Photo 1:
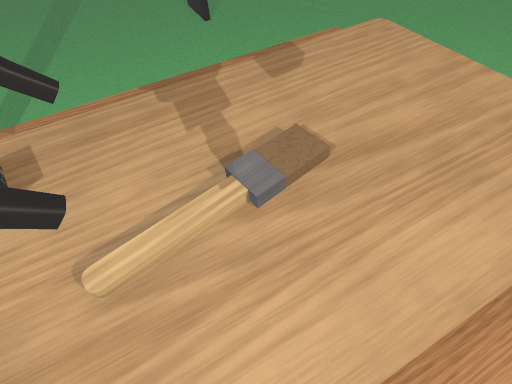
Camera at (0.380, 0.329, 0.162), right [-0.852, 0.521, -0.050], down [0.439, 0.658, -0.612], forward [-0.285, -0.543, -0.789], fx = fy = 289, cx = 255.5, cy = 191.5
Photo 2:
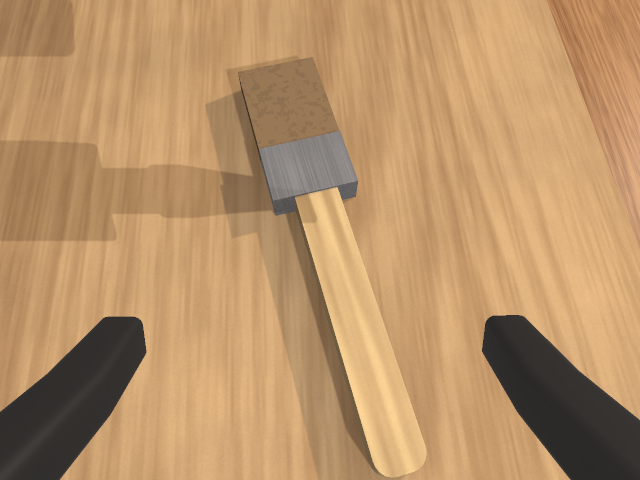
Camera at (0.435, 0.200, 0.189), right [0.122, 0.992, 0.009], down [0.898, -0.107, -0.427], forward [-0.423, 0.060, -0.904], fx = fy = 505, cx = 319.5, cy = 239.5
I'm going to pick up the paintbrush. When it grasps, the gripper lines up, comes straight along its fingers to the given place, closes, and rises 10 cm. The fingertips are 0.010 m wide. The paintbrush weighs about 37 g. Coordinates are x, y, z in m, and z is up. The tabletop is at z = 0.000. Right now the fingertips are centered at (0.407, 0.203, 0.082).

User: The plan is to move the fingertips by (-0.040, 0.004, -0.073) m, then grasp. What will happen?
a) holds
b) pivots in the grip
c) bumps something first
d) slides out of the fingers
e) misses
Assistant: a
